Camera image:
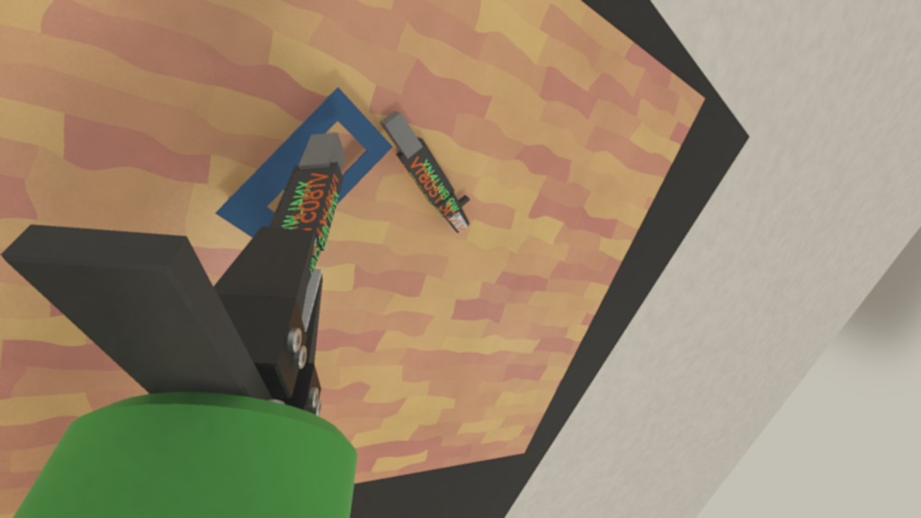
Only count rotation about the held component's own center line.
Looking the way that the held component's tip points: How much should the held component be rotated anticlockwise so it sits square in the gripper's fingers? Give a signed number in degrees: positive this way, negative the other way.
-13
